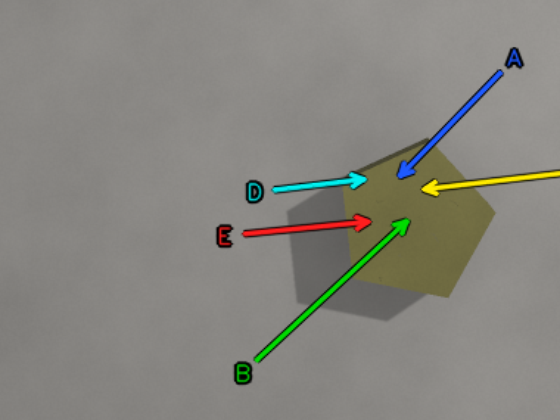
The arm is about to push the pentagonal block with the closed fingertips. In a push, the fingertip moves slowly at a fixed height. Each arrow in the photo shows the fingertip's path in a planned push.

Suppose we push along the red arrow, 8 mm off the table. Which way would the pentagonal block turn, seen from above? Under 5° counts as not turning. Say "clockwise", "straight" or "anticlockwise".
straight
